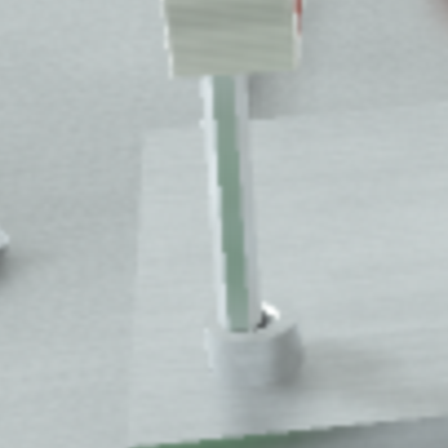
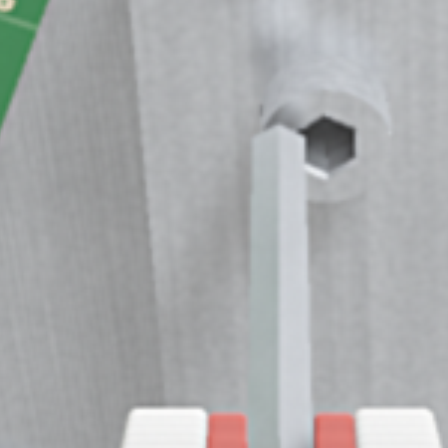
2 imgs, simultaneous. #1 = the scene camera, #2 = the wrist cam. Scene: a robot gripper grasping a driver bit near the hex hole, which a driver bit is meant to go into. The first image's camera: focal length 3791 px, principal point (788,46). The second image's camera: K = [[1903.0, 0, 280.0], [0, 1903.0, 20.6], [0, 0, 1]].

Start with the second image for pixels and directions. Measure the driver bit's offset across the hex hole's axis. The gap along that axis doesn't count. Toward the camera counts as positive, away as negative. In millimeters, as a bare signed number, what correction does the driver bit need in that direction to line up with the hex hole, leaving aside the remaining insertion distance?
-1
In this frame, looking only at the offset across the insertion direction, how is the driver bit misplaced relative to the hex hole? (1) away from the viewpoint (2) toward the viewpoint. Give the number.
2
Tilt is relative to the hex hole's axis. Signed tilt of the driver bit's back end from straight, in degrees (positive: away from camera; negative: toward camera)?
+2.8°
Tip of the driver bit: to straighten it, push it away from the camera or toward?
Away
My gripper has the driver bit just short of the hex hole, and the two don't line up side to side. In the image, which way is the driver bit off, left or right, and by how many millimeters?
Left, 3 mm
